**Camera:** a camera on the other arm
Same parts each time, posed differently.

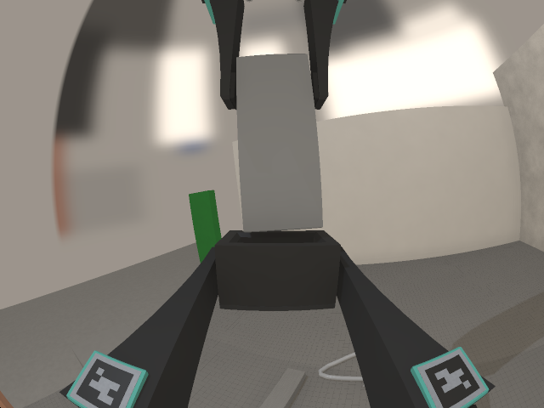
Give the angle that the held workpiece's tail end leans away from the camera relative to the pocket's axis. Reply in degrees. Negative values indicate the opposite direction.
0
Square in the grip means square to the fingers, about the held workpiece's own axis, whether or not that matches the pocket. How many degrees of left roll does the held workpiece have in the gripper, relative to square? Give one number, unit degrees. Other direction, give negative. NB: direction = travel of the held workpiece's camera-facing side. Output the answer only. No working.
0
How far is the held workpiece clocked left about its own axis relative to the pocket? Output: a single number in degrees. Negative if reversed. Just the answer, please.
0
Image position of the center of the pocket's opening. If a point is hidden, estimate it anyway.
(277,237)
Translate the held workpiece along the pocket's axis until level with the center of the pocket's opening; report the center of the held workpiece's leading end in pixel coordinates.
(282,234)
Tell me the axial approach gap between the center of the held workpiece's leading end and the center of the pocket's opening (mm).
3.4

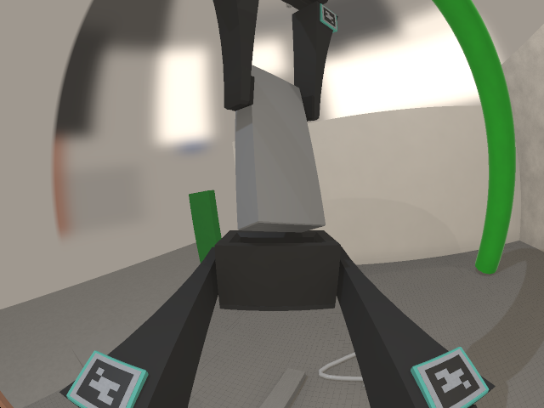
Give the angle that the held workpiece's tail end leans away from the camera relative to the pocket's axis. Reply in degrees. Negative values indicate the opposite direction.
21
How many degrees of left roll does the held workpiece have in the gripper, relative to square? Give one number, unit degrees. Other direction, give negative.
-1
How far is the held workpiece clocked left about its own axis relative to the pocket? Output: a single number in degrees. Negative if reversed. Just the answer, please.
-37
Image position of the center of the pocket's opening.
(277,237)
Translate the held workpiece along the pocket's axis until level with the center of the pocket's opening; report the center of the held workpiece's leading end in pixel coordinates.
(284,240)
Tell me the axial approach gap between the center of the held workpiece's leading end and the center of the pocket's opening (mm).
5.1

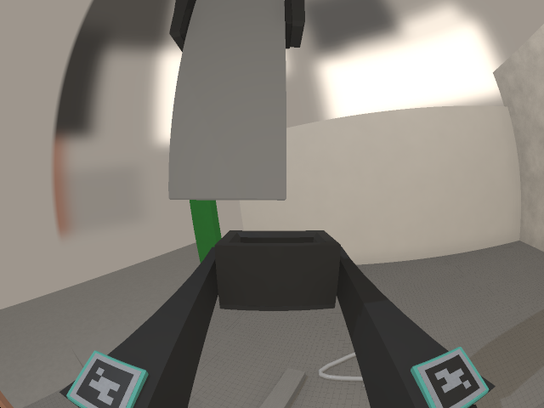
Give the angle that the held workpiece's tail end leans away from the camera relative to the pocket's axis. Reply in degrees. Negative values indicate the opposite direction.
0
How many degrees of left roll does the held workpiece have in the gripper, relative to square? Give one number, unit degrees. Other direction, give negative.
0
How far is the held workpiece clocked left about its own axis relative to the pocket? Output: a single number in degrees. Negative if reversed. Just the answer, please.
0
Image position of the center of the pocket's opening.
(277,237)
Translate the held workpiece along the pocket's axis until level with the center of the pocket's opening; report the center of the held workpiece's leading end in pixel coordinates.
(231,254)
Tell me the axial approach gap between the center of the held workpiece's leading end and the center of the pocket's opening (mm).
18.3

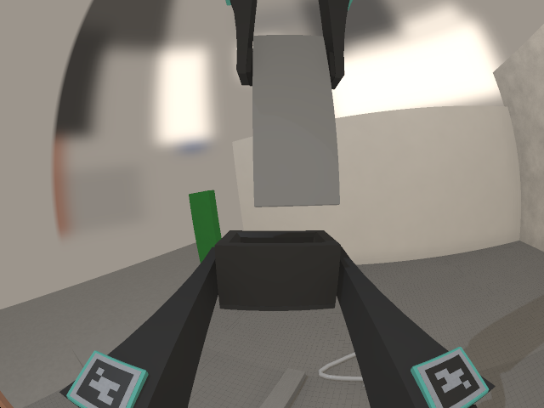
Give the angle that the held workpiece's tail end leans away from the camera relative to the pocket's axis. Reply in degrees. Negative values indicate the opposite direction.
2
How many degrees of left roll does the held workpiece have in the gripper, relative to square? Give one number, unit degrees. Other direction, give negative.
1
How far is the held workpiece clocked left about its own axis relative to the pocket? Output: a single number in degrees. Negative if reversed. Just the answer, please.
1
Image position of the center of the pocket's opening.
(277,237)
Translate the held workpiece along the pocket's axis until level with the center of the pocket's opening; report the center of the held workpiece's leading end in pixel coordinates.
(295,237)
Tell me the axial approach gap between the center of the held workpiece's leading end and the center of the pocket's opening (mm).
14.2

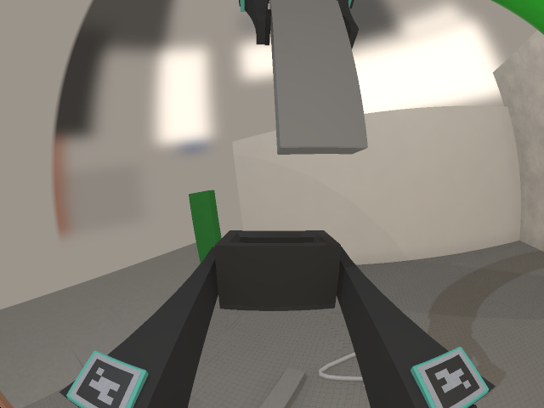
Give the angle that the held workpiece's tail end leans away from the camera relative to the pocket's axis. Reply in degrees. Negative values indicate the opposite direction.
0
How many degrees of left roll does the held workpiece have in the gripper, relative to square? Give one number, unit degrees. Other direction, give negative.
0
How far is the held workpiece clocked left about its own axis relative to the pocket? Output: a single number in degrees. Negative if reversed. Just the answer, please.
-3
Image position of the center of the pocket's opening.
(277,237)
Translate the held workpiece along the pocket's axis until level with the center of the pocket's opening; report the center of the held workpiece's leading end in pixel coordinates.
(320,240)
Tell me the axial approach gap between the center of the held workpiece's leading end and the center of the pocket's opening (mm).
36.9

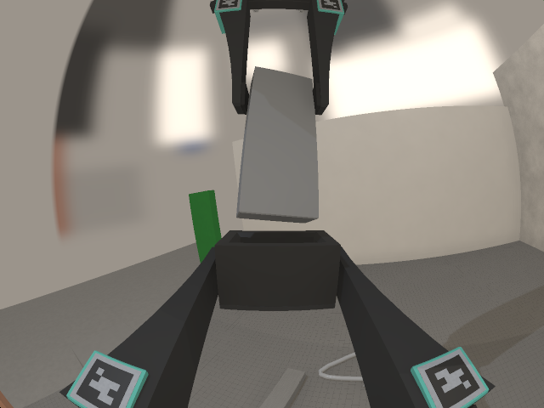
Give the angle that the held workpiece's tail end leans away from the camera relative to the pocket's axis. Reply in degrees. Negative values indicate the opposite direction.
17
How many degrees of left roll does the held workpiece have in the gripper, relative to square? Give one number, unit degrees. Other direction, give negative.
-14
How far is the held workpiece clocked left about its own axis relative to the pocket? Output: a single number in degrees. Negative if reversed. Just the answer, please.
-14
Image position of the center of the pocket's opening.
(277,237)
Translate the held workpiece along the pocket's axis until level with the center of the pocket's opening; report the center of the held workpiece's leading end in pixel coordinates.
(276,235)
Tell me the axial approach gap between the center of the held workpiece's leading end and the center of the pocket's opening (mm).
8.0

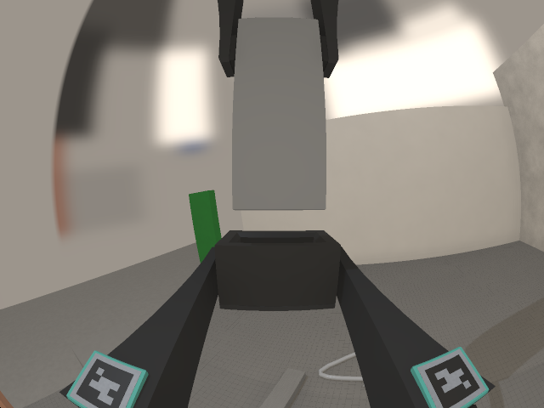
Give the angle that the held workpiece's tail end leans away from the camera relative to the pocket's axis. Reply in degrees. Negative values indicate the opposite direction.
-3
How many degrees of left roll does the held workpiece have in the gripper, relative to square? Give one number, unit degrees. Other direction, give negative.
0
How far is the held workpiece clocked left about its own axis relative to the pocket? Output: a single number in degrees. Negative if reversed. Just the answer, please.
0
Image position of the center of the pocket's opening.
(277,237)
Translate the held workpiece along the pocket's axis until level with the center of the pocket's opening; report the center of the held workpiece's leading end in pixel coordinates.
(278,240)
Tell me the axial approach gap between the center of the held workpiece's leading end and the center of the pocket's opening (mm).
13.9

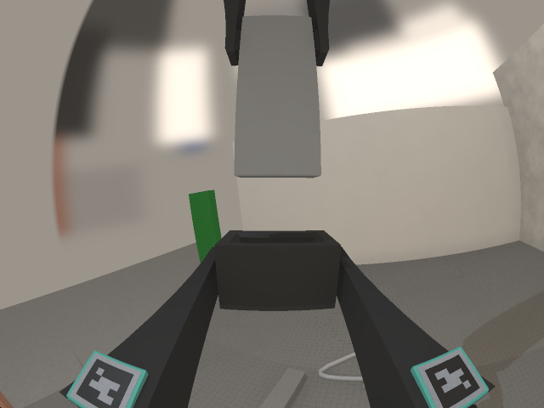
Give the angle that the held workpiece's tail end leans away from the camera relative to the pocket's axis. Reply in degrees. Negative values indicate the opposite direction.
0
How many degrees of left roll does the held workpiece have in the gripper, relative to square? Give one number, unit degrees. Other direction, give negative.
0
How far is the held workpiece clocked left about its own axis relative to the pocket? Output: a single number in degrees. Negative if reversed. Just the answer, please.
0
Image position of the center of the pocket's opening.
(277,237)
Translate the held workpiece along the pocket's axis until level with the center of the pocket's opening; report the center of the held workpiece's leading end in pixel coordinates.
(277,237)
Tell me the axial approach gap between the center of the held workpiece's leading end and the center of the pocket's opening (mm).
26.6
